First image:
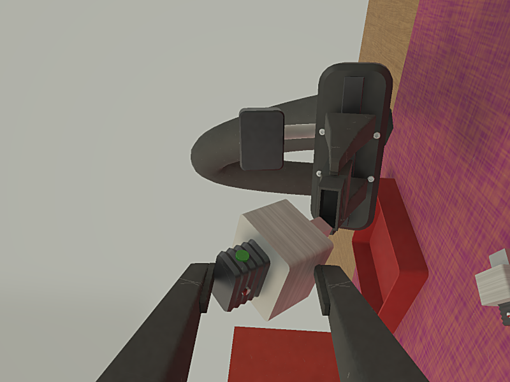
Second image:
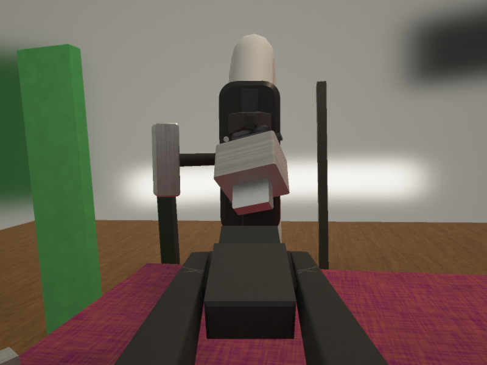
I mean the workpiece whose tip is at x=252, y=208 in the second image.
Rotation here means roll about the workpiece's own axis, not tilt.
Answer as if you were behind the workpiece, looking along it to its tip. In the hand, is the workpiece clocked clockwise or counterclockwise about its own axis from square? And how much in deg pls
clockwise, 20°
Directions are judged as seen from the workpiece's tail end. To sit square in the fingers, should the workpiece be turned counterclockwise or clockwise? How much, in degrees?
counterclockwise, 20°
